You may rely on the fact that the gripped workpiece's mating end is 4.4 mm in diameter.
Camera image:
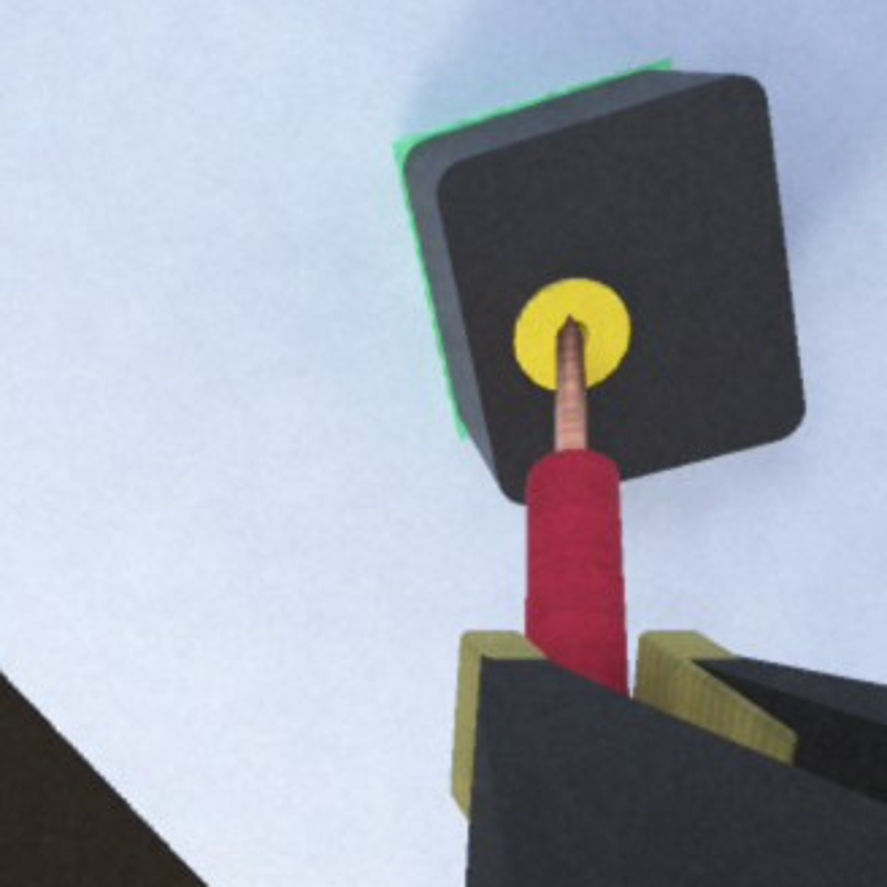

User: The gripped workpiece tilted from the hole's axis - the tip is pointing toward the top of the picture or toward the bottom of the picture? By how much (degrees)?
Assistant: Up, 28 degrees
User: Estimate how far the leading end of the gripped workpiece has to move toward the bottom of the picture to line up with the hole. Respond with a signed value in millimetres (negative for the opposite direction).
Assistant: 6
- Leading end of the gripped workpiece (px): x=569, y=315
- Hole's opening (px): x=573, y=336
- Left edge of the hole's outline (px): x=556, y=336
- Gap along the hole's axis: 13 mm
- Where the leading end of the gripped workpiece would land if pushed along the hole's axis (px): x=551, y=301
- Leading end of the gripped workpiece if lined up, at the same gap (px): x=591, y=353
